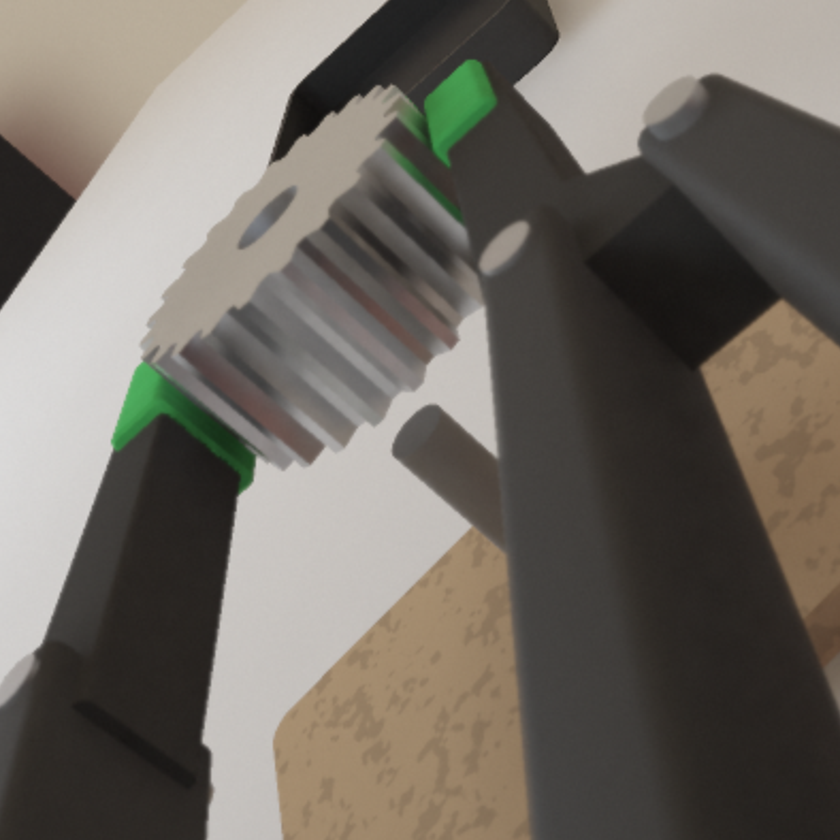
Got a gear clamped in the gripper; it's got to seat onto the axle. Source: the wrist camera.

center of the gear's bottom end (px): (383, 323)
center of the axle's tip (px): (415, 430)
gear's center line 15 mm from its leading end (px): (289, 237)
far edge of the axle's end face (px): (406, 421)
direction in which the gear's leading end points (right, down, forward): [0.68, 0.67, 0.29]
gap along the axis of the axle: 11.9 mm
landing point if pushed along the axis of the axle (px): (454, 388)
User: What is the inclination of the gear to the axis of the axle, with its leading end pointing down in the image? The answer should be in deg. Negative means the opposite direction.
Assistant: 0.0
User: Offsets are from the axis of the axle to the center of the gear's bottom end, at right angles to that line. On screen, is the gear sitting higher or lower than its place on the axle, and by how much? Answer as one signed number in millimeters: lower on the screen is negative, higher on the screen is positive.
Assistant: +6.6 mm
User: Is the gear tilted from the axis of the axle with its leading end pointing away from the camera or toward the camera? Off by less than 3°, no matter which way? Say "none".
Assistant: none
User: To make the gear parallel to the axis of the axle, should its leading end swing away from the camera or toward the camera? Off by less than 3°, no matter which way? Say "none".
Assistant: none
